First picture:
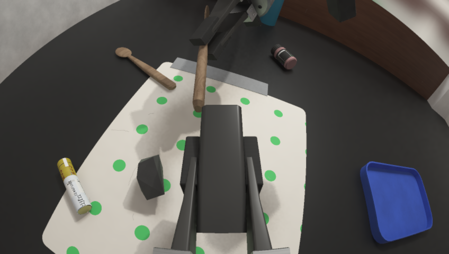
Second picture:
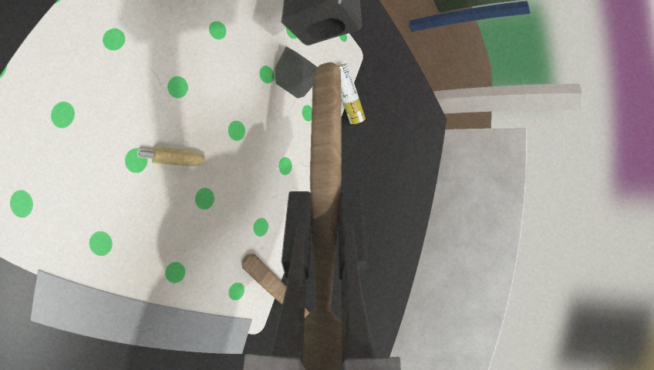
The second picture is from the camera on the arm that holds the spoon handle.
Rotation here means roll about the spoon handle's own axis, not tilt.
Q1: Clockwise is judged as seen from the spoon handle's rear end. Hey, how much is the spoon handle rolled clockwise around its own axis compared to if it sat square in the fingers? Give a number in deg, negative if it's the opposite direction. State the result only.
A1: -28.3

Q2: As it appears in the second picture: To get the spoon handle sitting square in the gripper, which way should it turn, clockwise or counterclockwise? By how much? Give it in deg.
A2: 28.3° clockwise

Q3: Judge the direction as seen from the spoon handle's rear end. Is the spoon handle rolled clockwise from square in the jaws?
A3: no

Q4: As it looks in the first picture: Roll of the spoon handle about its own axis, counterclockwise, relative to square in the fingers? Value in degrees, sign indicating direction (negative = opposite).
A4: -28.3
